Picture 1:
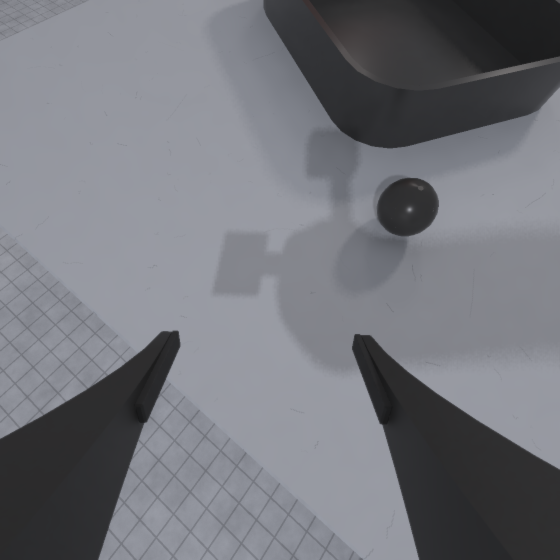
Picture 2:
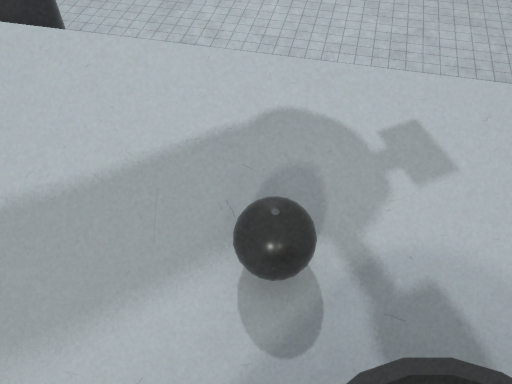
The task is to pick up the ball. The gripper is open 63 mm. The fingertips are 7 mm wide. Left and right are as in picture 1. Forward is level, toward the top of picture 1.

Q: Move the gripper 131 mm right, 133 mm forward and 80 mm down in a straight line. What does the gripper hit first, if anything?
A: The ball
